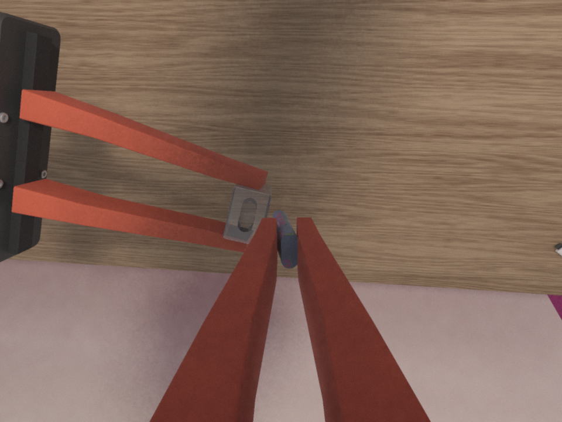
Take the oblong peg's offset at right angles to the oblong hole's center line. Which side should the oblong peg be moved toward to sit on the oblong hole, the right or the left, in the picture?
left
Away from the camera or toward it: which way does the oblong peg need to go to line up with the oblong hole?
toward
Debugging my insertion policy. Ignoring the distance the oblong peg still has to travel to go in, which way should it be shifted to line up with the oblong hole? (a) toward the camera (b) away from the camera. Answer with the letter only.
a
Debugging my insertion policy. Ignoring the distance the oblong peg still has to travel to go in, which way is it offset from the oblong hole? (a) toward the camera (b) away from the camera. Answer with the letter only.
b
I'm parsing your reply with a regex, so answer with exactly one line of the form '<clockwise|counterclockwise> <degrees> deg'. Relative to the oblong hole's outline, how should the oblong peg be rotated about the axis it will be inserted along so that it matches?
clockwise 15 deg
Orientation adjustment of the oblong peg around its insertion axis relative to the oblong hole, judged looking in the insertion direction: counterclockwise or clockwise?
clockwise
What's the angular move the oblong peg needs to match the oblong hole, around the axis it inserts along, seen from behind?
15 degrees clockwise
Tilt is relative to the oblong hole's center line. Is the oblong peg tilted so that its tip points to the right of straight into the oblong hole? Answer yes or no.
no
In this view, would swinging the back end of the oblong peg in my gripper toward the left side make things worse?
No
